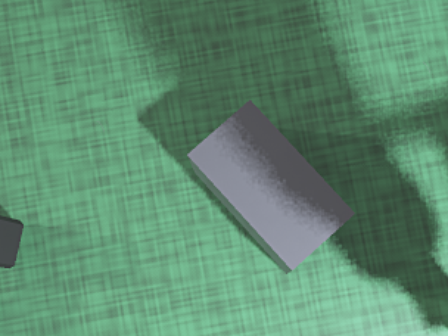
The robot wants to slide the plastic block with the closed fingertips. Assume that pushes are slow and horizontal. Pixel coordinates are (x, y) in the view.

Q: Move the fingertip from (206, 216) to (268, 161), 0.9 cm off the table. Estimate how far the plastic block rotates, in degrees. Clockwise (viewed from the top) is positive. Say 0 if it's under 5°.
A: 47
